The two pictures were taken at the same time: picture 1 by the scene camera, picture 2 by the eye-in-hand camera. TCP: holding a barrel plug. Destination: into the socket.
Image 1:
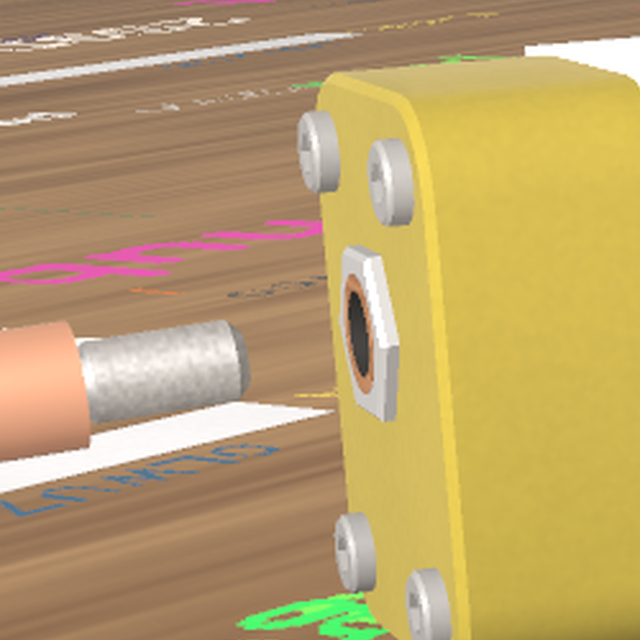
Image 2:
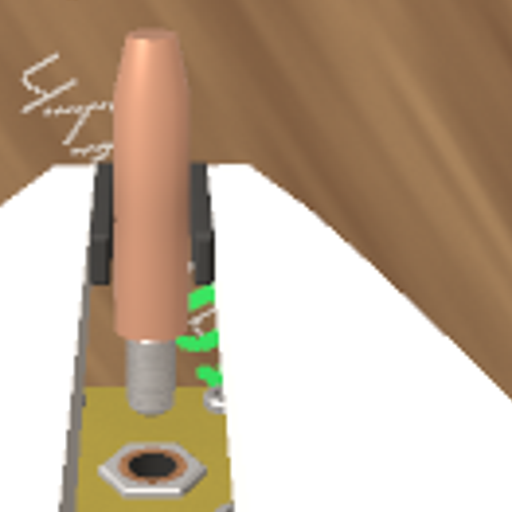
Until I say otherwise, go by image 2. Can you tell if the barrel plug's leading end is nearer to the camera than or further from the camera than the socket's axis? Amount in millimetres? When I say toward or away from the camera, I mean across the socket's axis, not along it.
further, 1 mm

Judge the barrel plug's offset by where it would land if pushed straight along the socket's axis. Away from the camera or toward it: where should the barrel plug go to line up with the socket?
Toward it

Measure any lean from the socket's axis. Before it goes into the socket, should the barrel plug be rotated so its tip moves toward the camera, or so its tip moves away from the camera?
It should be rotated so its tip moves away from the camera.
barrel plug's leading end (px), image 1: [243, 358]
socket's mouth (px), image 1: [359, 334]
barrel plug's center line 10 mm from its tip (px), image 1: [91, 382]
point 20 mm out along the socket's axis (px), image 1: [57, 367]
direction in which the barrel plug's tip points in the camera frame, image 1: [0.91, -0.17, 0.39]
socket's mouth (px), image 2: [152, 465]
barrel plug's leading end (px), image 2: [151, 408]
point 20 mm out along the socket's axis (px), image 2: [151, 324]
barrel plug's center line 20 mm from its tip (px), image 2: [151, 257]
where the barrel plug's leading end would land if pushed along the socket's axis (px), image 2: [151, 462]
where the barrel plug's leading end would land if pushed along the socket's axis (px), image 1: [360, 345]
